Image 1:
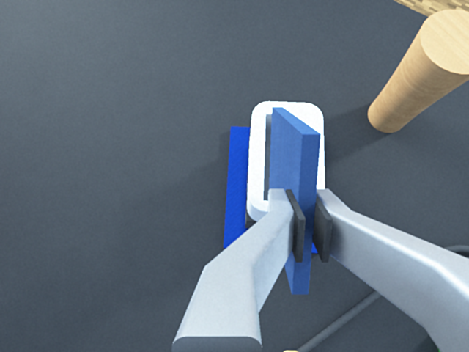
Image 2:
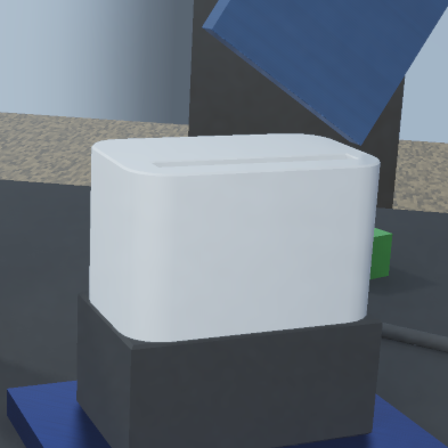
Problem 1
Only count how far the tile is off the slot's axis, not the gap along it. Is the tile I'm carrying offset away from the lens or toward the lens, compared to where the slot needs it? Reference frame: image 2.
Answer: It's offset away from the lens.
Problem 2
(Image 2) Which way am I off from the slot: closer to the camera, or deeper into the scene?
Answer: Deeper into the scene.
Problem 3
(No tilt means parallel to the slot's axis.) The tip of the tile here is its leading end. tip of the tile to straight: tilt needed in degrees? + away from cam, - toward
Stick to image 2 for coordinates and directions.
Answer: +18.7°
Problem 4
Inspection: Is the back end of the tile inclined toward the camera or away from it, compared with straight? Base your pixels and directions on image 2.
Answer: The back end is inclined 18.7° away from the camera.
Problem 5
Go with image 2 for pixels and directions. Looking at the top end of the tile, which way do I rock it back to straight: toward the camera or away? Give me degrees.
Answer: Toward the camera, 18.7°
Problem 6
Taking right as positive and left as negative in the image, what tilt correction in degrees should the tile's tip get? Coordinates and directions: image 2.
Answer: 28.4°
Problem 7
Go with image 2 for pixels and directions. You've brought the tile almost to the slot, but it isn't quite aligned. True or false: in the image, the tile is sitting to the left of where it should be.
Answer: False
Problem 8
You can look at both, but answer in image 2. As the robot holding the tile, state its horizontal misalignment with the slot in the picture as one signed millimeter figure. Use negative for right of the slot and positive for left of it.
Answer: -6.7 mm
